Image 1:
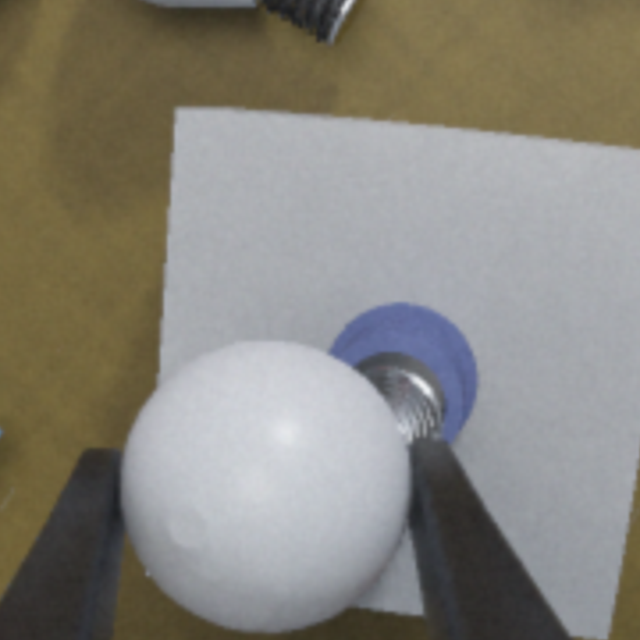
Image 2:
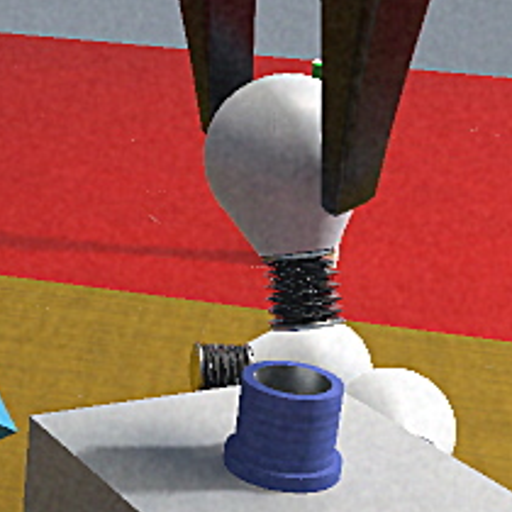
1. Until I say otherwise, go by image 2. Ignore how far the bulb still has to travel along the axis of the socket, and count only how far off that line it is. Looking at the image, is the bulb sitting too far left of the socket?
No

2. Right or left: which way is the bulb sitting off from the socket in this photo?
right

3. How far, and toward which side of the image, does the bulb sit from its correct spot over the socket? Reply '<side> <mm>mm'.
right 1.5mm

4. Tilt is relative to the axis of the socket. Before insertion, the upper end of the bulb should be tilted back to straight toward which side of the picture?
Right

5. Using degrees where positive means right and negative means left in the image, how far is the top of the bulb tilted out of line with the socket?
-14°

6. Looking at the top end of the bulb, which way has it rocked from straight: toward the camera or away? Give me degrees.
Away from the camera, 14°

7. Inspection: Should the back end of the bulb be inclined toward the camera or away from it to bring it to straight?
The back end should be inclined 14° toward the camera.
